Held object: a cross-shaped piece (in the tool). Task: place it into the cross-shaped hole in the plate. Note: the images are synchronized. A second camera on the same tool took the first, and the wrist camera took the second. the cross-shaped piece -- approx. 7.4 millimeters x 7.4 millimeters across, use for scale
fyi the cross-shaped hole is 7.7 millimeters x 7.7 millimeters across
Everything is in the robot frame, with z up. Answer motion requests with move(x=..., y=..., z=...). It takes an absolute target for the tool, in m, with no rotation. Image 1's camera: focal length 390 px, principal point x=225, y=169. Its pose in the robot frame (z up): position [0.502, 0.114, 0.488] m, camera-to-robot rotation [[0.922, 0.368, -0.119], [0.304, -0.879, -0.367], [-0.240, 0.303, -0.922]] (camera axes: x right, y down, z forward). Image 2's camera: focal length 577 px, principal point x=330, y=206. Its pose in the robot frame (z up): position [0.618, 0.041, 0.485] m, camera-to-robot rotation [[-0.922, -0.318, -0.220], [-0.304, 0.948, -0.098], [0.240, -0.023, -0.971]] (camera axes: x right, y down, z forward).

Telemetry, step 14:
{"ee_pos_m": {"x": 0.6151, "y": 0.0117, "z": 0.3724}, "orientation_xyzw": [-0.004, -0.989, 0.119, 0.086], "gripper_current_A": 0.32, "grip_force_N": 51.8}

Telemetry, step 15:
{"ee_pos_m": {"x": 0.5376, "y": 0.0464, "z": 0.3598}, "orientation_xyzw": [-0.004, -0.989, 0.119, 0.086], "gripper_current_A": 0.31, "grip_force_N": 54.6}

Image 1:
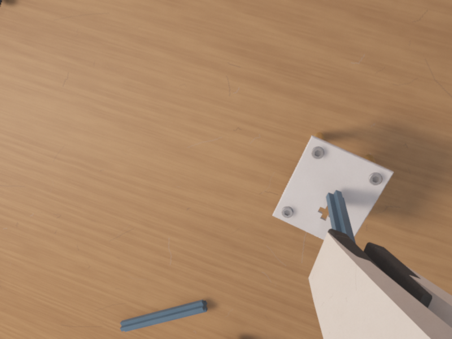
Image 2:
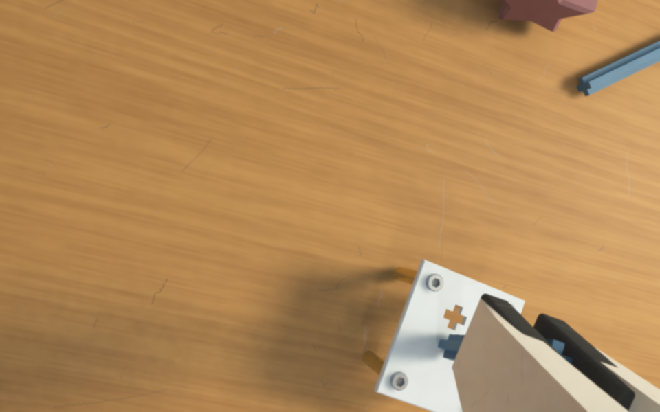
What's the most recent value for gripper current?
0.31 A

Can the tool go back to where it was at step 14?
move(x=0.6151, y=0.0117, z=0.3724)
